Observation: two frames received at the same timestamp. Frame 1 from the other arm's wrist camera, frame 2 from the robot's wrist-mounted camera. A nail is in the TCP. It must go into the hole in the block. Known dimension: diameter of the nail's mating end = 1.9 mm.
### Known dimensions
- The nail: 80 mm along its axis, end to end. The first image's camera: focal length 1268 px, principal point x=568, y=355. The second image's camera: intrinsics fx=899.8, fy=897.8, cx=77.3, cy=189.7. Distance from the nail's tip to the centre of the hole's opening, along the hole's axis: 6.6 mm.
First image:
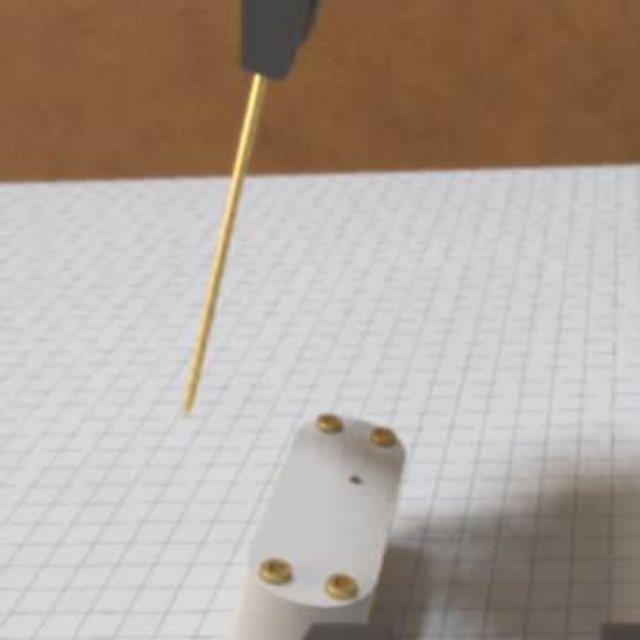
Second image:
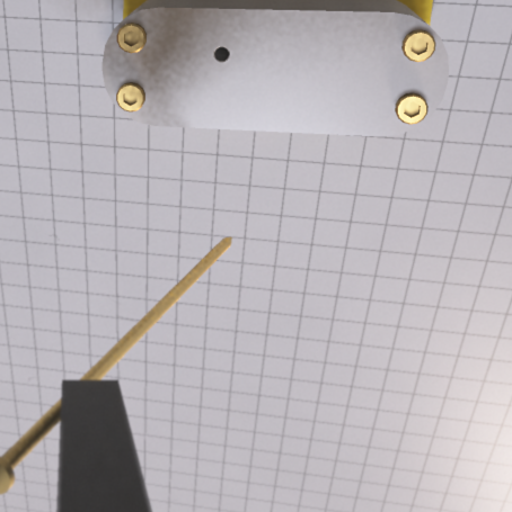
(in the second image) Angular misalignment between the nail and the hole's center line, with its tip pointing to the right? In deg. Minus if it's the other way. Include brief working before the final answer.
Tip at x=231, y=237
50 mm back along its center line: x=112, y=357
If it were straight, that would be at x=213, y=373
The difference has a component of 102.7 px to the left
At about 7.64 px/mm, that's 102.7 / 7.64 = 13.4 mm
Its back end leans asin(13.4 / 50) = 16° that way, so its tip points to the right
Answer: 16
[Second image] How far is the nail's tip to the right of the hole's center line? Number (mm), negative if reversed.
8.0
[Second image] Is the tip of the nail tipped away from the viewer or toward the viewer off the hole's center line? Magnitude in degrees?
toward, 2°
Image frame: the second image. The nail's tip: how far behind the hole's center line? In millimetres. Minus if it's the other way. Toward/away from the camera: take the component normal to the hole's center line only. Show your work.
The second image: tip at x=231, y=237, hole at x=221, y=54
The first image: tip at x=185, y=418, hole at x=357, y=479
Let g be the gap along the axis, d the offset away from the second image's camera, and s the offset to the right in the second image
s ≈ 8.0 mm
In the second image it looks 30.6 mm out along the axis: 0.17 g + 0.98 d - 0.14 s = 30.6
In the first image it looks 4.0 mm out along the axis: 0.84 g + 0.09 d - 0.54 s = 4.0
Solving: g = 6.6 mm, d = 31.2 mm
Answer: 31.2
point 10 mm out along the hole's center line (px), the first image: x=367, y=435
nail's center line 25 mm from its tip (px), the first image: x=214, y=284
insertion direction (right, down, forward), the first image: [-0.27, 0.86, 0.43]
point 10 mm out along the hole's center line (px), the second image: x=218, y=64
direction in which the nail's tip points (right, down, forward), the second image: [0.46, -0.28, 0.84]
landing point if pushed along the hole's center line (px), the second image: x=233, y=225
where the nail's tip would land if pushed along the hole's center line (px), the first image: x=180, y=448
